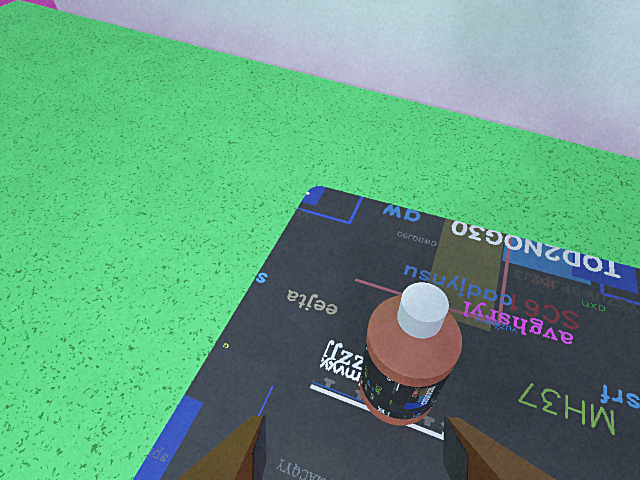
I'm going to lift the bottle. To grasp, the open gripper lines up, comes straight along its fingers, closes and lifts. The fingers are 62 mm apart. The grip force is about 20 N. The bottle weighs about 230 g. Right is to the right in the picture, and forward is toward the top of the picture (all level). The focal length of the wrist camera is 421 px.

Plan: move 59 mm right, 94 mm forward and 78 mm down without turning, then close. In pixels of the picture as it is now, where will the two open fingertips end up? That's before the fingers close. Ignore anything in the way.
(384, 315) and (482, 316)

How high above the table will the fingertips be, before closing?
114 mm

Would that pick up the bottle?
Yes.

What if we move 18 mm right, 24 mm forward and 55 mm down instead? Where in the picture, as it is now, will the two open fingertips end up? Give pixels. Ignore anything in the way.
(319, 417) and (447, 418)

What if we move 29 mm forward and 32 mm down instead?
(279, 390) and (416, 391)

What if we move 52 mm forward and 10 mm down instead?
(278, 321) and (416, 321)

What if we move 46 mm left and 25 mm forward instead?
(153, 370) and (312, 371)

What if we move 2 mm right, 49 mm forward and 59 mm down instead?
(288, 371) and (405, 372)
